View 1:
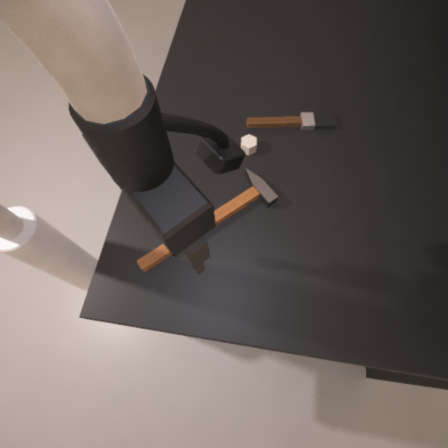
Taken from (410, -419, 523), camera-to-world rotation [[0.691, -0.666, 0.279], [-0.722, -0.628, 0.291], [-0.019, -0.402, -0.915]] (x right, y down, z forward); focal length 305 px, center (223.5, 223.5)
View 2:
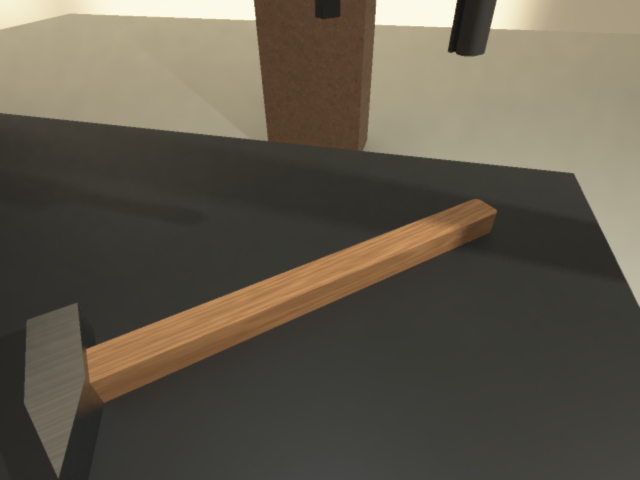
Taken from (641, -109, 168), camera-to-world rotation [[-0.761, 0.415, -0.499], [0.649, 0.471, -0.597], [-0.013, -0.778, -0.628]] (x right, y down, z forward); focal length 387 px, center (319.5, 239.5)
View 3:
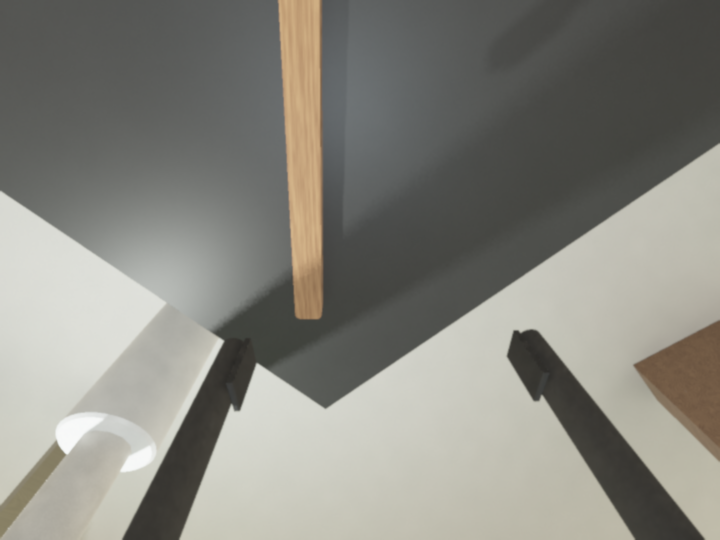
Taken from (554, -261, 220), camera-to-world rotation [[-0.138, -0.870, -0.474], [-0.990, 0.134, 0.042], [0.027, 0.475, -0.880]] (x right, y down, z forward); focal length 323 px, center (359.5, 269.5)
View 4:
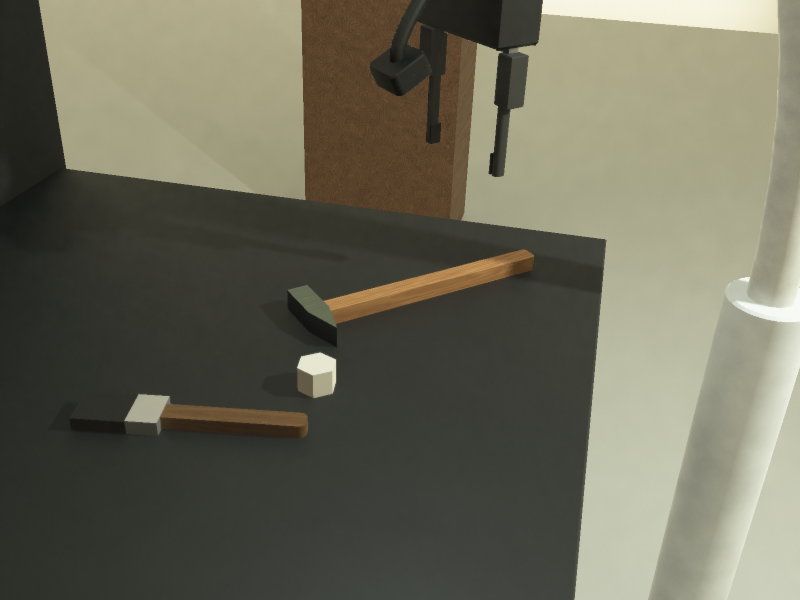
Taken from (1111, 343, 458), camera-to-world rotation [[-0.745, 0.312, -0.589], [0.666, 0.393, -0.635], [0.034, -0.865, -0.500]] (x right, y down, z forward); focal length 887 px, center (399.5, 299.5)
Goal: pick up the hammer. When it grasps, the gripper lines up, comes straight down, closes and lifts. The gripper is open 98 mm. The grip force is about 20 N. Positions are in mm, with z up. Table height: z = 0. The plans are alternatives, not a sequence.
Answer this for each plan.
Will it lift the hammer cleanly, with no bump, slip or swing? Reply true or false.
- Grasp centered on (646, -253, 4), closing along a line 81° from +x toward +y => true
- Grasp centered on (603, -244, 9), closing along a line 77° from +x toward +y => true
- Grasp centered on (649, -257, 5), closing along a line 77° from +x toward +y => true
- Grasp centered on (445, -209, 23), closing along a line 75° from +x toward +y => false
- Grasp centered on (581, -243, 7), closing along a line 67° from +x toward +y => false
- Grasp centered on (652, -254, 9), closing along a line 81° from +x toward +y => true
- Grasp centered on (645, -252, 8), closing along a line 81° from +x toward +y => true
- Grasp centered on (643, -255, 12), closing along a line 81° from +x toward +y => true
